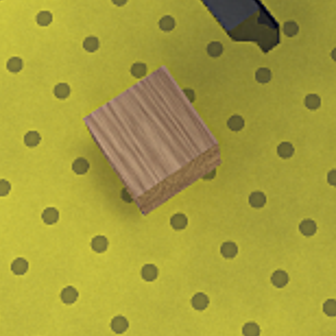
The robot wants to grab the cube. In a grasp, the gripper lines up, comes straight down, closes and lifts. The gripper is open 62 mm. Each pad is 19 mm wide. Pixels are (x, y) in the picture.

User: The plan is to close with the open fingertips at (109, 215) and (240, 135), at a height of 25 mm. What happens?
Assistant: It's held firmly, and lifts cleanly.
